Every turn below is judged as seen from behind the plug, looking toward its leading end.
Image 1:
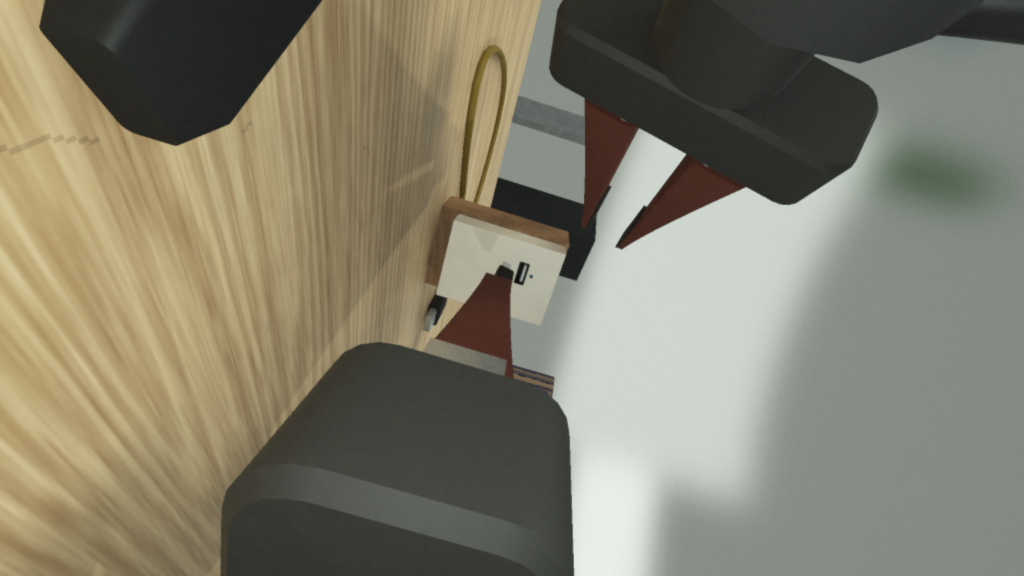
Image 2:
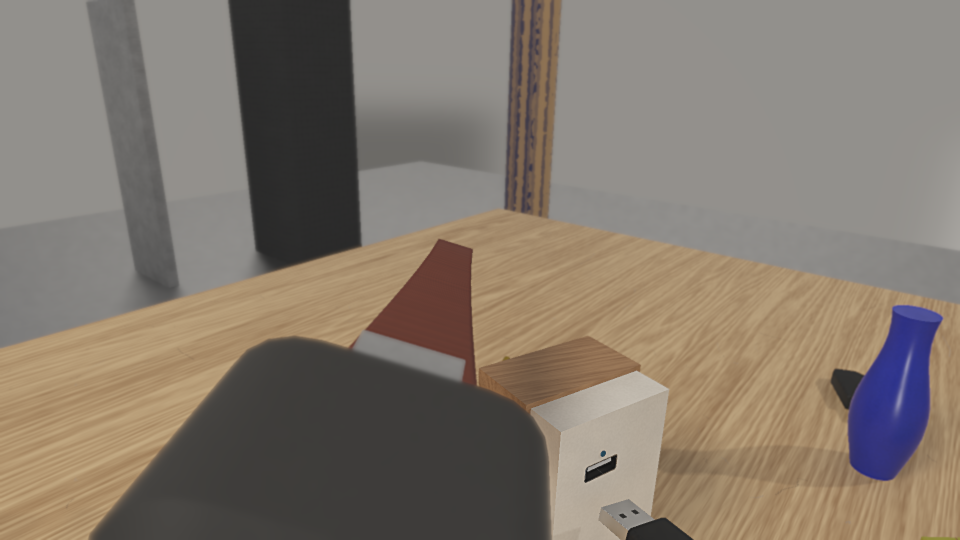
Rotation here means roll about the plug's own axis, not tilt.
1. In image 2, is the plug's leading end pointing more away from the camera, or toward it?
Away
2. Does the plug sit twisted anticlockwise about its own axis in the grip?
No
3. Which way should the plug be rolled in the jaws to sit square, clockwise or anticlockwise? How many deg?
11° anticlockwise
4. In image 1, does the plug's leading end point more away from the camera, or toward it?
Away
